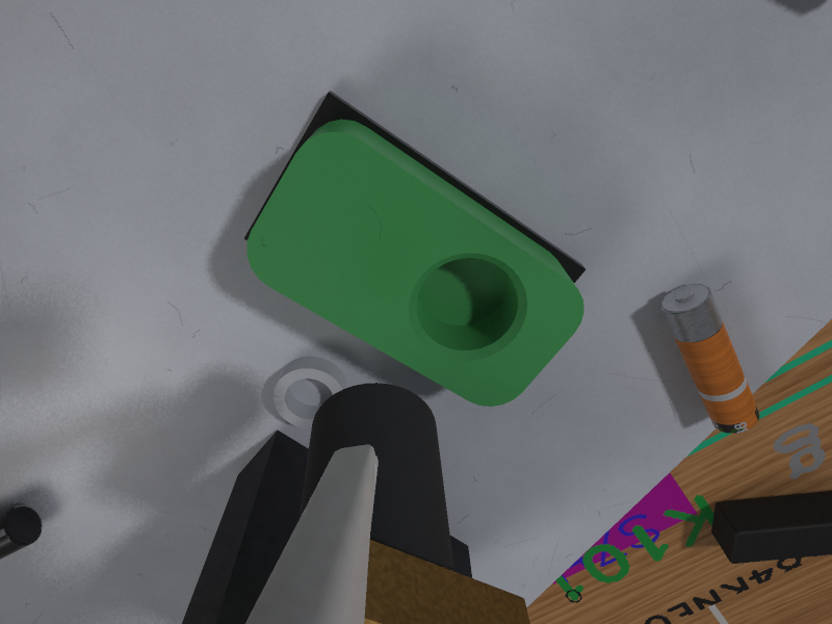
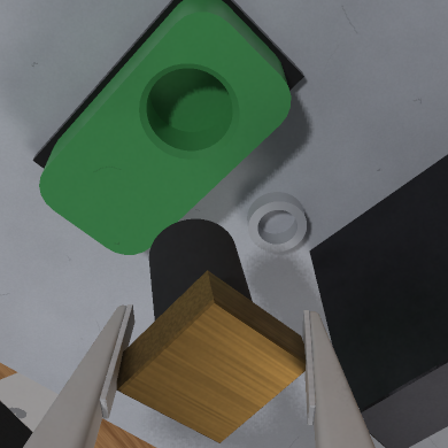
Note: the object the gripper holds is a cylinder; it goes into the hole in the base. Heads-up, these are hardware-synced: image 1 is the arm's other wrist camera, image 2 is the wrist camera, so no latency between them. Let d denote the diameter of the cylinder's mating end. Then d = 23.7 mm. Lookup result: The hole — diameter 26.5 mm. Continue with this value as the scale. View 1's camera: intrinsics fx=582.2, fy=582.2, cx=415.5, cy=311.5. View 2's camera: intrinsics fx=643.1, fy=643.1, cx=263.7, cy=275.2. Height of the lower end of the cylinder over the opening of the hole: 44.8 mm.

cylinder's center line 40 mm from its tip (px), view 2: (212, 355)
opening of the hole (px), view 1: (468, 309)
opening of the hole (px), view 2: (189, 113)
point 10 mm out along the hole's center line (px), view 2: (189, 126)

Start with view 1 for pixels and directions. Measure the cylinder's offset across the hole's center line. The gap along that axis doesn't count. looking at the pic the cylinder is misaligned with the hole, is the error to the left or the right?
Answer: to the left
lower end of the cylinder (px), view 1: (374, 431)
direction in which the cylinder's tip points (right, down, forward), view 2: [-0.20, -0.56, 0.80]
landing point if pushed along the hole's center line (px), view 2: (194, 180)
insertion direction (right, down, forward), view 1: [-0.02, -0.42, 0.91]
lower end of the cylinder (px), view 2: (193, 257)

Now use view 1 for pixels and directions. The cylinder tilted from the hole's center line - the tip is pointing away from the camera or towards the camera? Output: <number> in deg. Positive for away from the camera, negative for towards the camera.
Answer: -7

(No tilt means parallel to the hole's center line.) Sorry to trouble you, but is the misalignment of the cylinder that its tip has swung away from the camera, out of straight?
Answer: No
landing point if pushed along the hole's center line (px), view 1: (381, 326)

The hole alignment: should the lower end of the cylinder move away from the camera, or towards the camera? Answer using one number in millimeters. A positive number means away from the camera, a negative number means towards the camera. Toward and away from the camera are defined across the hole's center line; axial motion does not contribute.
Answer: -3

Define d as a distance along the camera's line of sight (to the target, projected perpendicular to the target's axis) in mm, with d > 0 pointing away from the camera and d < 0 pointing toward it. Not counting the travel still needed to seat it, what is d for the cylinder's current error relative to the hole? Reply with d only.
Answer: 3

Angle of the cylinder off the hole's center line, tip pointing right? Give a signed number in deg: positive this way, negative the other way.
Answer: -1
